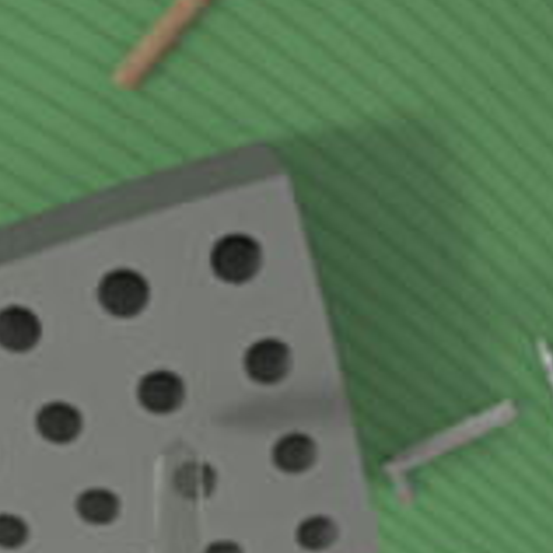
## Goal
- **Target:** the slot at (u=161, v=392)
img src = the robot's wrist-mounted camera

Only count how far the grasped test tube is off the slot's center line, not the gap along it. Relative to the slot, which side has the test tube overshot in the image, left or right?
Right

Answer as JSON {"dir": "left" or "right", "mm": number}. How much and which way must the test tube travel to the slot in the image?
{"dir": "left", "mm": 5}

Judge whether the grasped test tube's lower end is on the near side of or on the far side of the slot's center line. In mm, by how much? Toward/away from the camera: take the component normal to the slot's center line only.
Far side, 10 mm

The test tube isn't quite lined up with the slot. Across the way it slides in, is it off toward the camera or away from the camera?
away
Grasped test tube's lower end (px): [178, 443]
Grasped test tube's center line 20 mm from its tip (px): [178, 486]
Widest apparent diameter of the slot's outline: 51 px
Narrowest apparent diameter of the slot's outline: 45 px
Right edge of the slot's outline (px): [187, 392]
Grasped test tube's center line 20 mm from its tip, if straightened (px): [178, 486]
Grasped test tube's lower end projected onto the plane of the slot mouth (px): [178, 424]
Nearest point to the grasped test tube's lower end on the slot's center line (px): [160, 410]
